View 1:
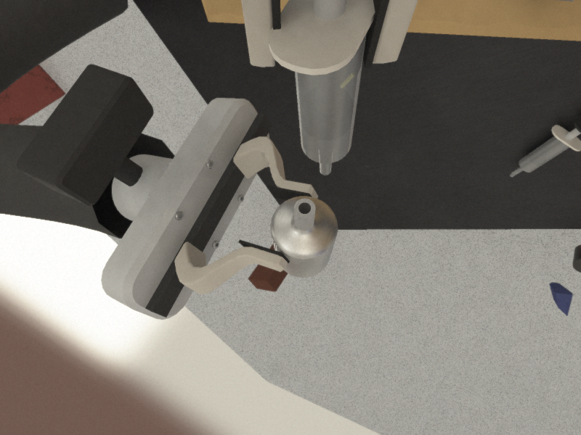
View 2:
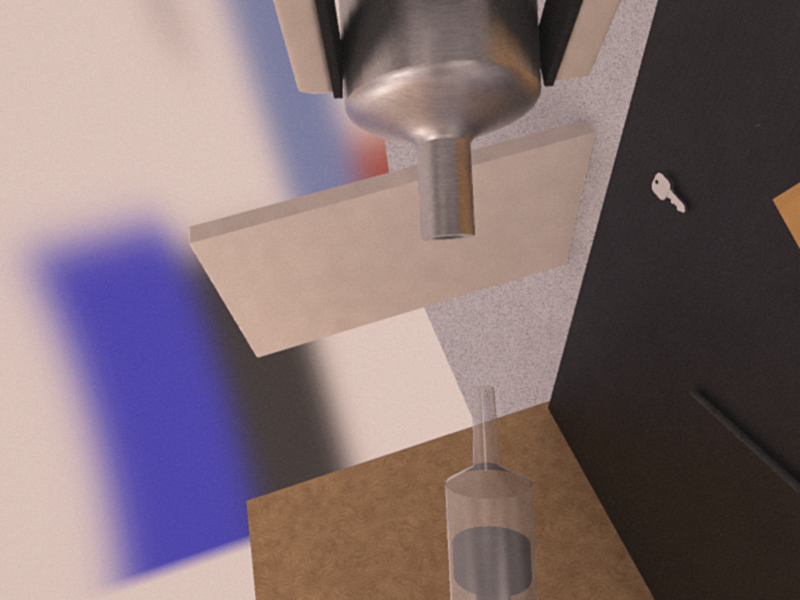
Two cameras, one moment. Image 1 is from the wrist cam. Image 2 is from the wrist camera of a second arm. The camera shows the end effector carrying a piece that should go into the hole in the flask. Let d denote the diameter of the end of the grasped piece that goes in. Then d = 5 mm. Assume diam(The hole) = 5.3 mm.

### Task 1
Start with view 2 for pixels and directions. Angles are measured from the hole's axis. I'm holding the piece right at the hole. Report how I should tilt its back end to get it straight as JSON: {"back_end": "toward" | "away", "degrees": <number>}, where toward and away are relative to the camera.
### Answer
{"back_end": "away", "degrees": 3}
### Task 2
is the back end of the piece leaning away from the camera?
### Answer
no
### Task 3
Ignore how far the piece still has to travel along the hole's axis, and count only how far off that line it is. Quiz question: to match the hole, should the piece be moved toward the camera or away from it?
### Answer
Toward it
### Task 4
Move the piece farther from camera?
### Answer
No
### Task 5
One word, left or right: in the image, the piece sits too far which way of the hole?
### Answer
right
